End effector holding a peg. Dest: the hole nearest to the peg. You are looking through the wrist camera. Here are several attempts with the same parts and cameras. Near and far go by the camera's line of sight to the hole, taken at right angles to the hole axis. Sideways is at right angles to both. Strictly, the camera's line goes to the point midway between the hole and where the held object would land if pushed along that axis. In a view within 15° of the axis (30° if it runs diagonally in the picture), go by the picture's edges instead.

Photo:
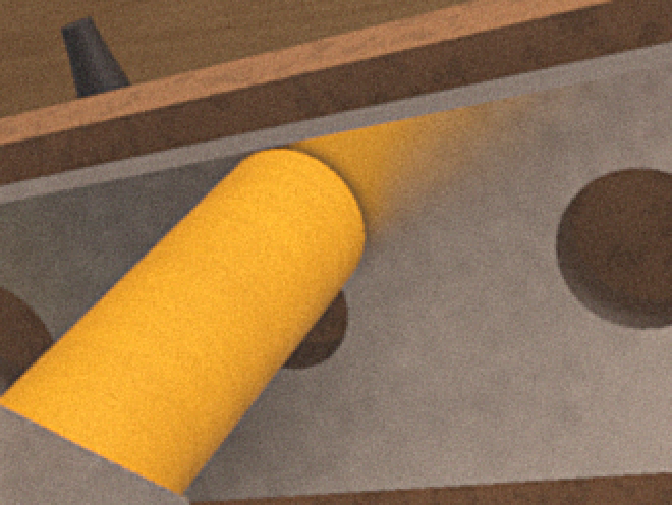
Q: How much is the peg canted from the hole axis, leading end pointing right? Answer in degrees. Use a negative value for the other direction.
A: 0

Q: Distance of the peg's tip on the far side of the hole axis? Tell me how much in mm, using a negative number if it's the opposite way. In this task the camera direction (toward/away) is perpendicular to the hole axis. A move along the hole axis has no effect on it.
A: -11.4

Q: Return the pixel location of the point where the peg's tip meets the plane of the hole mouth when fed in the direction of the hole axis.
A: [294, 222]

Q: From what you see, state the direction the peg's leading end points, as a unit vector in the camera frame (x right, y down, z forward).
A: [0.37, -0.63, 0.68]

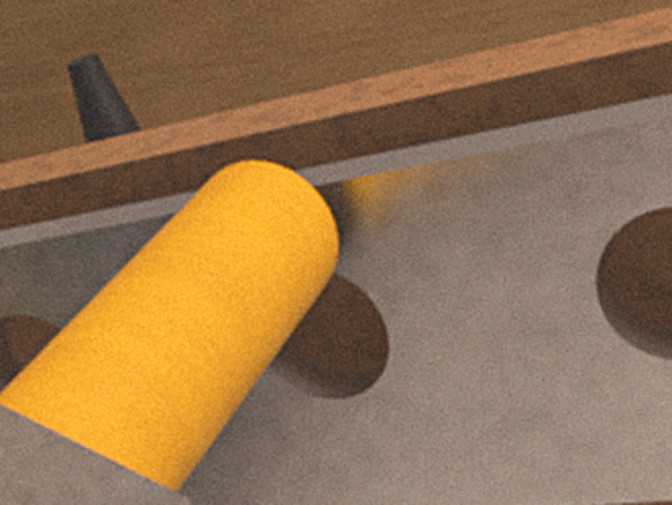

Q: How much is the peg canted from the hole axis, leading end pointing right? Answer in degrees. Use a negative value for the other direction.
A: -1

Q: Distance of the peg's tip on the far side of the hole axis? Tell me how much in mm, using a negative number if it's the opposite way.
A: -9.6

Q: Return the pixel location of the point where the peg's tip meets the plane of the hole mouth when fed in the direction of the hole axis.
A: [279, 221]

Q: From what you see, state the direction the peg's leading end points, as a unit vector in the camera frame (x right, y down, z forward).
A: [0.31, -0.62, 0.72]

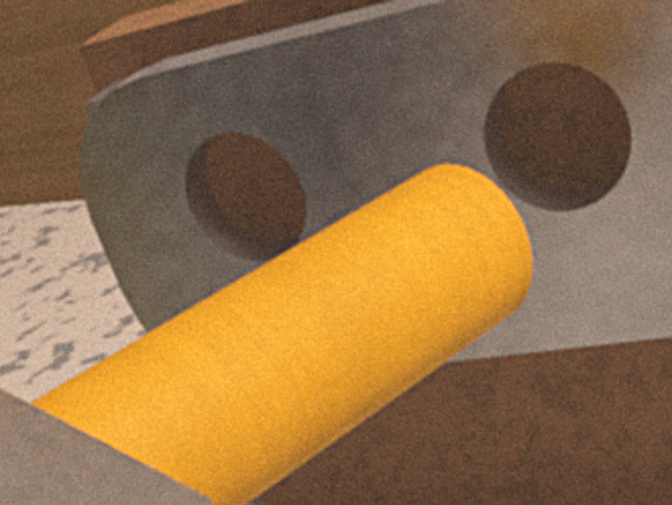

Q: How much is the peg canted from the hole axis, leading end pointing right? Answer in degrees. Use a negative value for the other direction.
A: +20

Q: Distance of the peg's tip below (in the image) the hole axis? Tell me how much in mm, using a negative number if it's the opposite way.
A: +1.1

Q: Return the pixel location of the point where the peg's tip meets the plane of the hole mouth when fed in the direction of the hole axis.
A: [536, 144]

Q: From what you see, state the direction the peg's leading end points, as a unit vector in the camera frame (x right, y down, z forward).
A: [0.66, -0.54, 0.52]

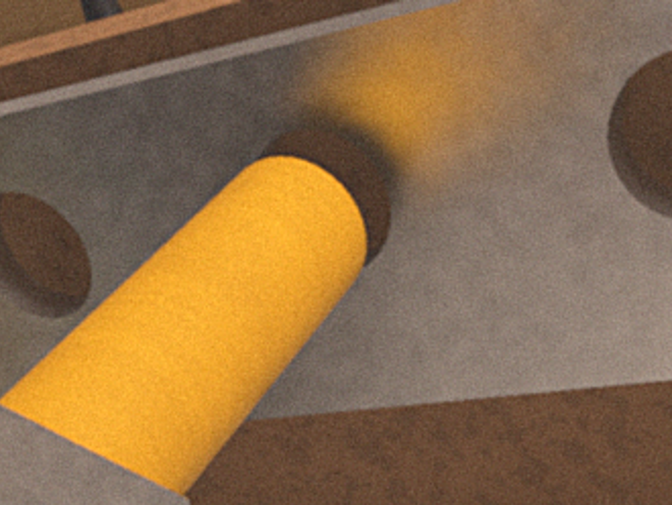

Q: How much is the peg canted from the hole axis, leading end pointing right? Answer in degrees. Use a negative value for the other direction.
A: 0

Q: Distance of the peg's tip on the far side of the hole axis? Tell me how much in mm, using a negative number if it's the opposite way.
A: 0.0

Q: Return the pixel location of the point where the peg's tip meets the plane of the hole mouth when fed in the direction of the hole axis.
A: [319, 205]

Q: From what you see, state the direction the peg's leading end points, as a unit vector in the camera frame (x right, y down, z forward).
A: [0.37, -0.62, 0.69]

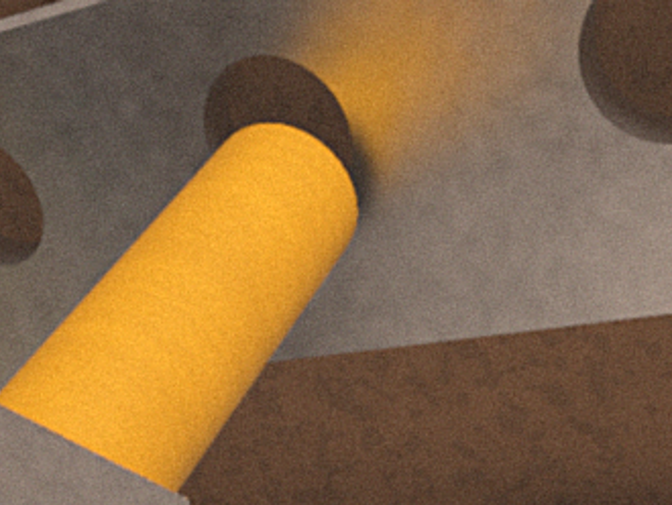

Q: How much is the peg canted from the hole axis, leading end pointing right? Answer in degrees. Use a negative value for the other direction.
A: -2

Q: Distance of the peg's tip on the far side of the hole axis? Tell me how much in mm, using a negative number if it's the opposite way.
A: +3.2

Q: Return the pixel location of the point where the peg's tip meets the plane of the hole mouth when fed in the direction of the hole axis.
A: [295, 185]

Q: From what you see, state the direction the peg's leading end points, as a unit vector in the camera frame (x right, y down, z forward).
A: [0.35, -0.67, 0.65]
